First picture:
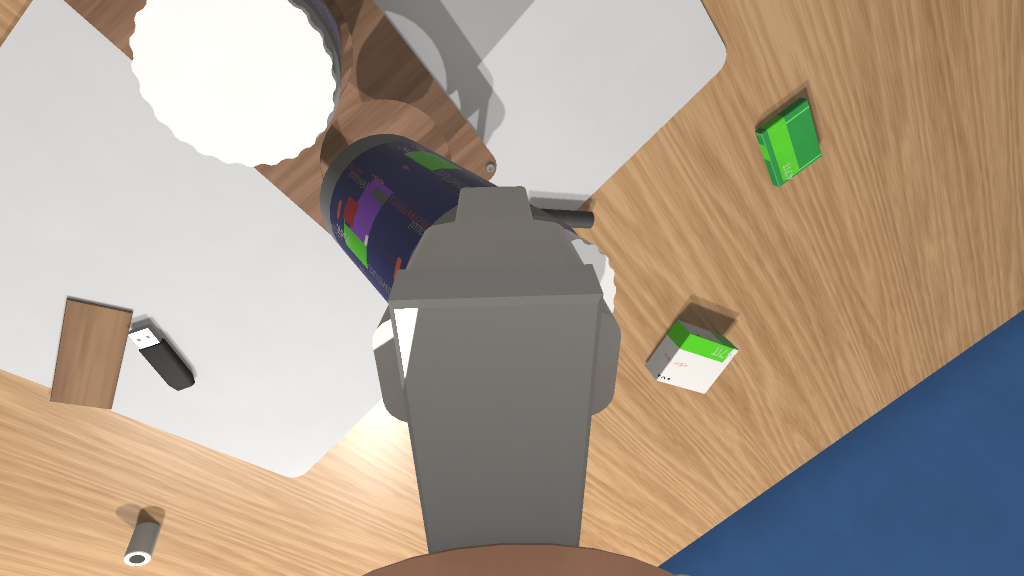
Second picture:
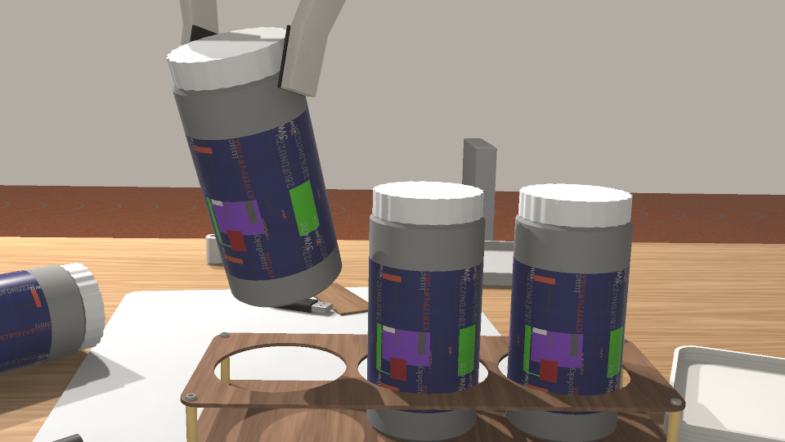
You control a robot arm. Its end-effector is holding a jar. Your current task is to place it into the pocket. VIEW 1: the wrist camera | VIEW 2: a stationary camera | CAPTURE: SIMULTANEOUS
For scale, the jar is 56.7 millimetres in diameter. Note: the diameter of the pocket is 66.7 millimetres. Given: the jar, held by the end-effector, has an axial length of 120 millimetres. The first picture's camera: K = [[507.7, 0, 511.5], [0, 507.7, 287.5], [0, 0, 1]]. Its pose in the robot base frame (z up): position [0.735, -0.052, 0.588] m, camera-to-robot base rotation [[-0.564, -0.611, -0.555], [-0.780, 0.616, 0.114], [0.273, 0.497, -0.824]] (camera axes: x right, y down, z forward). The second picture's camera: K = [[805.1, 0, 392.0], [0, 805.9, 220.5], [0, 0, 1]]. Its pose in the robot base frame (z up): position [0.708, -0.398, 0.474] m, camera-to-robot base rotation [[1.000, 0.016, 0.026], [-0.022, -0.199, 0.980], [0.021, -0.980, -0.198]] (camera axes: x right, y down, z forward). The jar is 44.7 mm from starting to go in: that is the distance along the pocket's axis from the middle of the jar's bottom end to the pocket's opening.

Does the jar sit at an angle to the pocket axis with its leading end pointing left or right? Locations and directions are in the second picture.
Right
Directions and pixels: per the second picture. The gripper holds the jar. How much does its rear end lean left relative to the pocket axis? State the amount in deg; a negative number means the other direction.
12
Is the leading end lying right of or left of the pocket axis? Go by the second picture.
Right
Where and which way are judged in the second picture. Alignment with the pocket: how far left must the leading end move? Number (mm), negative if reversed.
3.4
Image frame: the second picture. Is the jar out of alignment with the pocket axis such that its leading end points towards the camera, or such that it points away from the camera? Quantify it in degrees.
13 degrees away
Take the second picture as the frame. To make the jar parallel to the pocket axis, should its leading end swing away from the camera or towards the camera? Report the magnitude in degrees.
13 degrees towards
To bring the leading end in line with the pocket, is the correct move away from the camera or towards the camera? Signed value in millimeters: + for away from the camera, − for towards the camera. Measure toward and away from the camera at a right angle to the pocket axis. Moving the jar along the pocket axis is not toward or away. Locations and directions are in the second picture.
-3.9
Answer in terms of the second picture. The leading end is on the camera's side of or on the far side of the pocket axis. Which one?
Far side
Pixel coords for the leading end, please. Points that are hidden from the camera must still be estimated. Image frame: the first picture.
(383, 197)
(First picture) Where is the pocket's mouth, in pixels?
(388, 166)
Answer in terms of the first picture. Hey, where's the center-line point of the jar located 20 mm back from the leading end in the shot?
(401, 212)
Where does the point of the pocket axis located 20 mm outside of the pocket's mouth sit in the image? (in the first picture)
(391, 178)
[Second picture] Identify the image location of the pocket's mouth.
(280, 365)
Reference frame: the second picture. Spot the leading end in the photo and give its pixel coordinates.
(287, 278)
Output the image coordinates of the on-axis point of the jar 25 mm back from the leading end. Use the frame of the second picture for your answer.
(276, 234)
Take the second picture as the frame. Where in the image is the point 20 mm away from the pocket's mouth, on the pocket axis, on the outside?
(280, 327)
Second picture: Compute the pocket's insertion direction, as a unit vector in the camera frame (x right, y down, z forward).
[-0.02, 0.98, 0.20]
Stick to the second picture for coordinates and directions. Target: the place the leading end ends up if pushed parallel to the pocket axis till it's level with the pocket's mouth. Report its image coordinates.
(287, 362)
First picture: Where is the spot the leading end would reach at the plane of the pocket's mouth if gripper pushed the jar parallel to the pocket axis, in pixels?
(377, 167)
